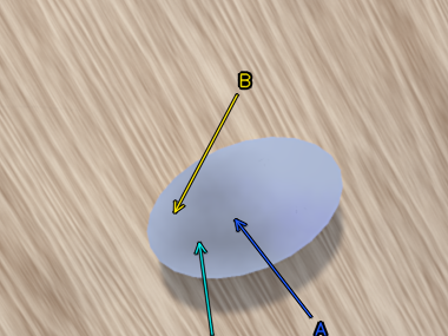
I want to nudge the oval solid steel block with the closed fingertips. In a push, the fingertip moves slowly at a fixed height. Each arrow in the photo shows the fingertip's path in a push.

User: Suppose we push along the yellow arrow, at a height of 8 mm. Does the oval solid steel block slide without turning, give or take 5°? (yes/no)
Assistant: no
